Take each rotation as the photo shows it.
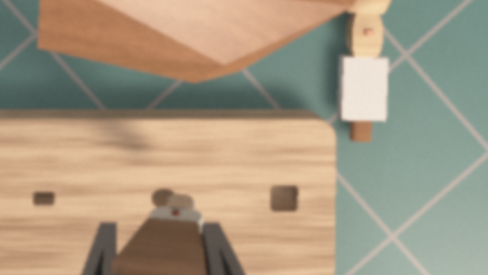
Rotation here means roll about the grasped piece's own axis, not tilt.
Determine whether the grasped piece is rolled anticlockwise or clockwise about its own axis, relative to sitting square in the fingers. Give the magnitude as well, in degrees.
0°
